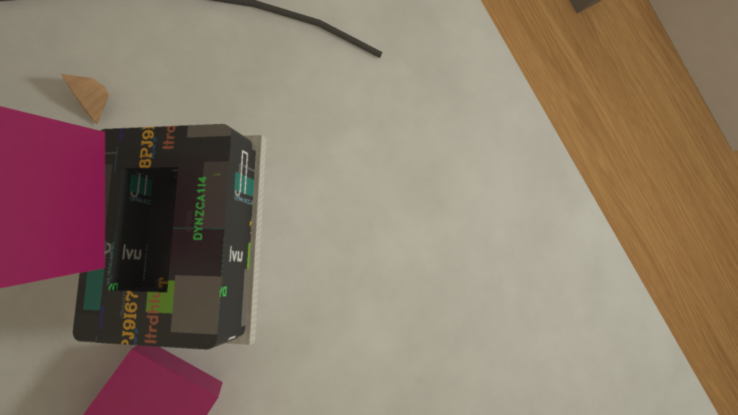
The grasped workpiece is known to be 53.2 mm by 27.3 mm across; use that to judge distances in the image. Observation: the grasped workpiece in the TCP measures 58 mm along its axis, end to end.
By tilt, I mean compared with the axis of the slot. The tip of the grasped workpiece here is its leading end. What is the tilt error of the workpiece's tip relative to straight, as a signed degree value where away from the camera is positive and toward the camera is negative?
+4°

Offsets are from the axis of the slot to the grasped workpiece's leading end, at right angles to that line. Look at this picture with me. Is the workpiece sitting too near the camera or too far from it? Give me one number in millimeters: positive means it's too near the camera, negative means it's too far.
-16.7 mm

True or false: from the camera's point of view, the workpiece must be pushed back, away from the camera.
False

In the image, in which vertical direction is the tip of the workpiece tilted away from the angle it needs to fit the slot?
Up

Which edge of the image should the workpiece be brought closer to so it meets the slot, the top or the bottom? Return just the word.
bottom
